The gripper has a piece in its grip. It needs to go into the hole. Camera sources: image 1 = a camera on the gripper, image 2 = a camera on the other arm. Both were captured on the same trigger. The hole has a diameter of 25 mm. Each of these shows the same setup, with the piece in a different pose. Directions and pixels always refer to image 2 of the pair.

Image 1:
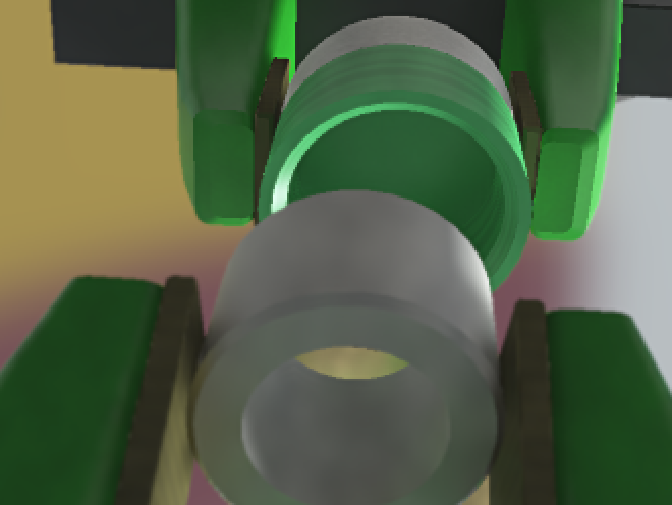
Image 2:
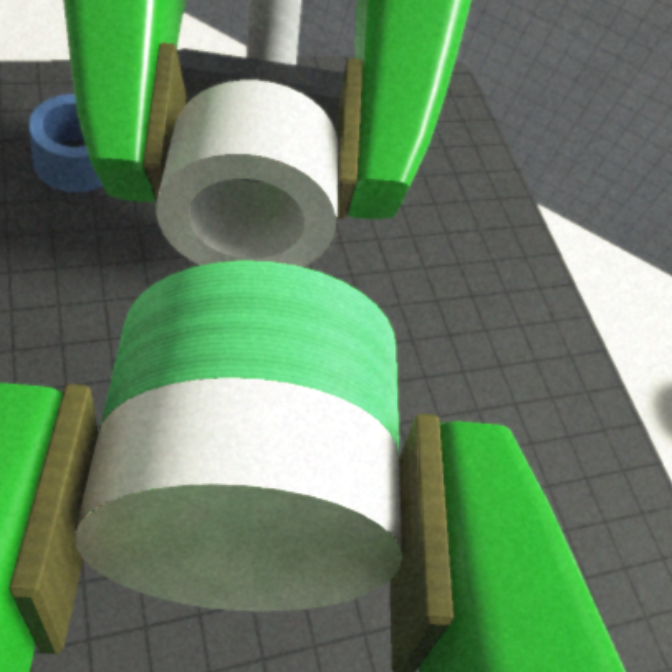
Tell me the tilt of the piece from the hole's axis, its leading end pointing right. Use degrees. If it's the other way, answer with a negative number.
0
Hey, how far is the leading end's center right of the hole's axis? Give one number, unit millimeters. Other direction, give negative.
-3
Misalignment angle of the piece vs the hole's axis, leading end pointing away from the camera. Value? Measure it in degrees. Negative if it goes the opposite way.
0
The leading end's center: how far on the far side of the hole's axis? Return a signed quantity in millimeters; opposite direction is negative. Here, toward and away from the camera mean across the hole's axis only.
4
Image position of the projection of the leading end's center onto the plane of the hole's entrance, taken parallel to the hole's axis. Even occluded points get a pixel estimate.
[228, 362]
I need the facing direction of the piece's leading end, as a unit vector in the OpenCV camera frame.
[-0.03, 0.74, -0.67]

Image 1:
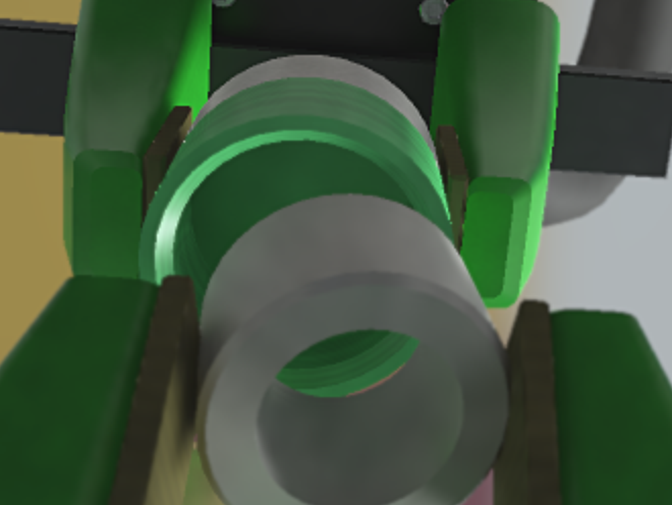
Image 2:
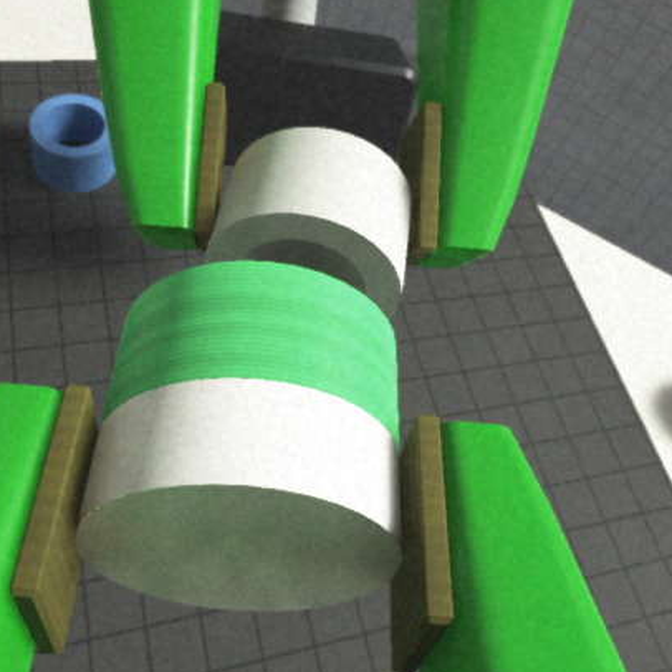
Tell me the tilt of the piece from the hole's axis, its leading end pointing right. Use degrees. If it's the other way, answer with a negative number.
-7
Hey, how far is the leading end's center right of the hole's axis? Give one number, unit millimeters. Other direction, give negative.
4
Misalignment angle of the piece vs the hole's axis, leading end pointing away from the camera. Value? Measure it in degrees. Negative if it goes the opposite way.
0
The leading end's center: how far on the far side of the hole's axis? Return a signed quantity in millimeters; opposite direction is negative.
-1
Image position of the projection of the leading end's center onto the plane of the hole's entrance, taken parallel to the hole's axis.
[297, 347]
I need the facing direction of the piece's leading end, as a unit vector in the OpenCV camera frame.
[-0.15, 0.73, -0.67]
